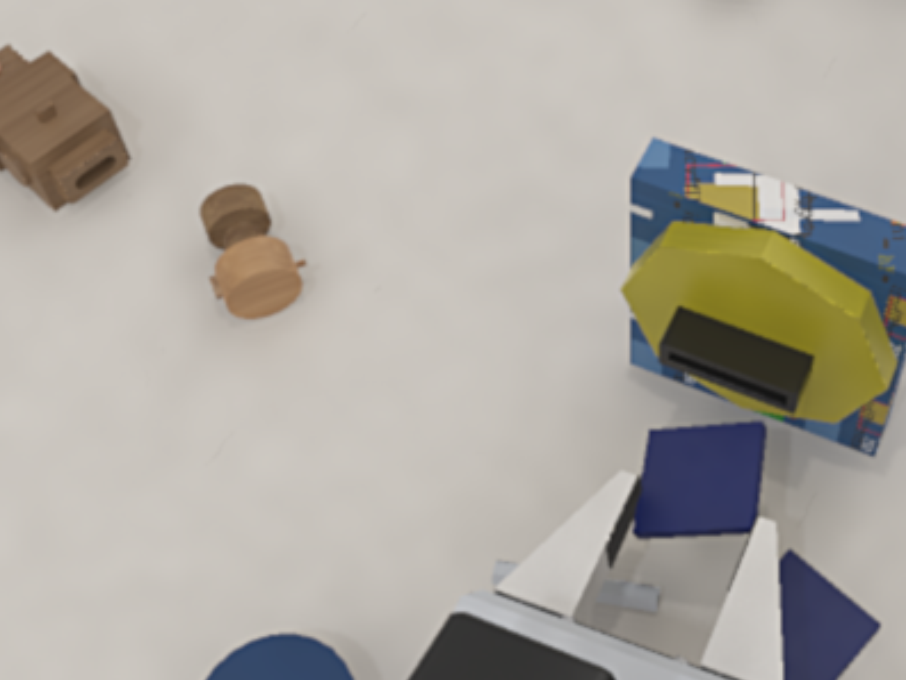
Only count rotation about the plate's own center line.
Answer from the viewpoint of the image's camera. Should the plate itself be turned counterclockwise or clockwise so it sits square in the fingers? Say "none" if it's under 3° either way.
Clockwise
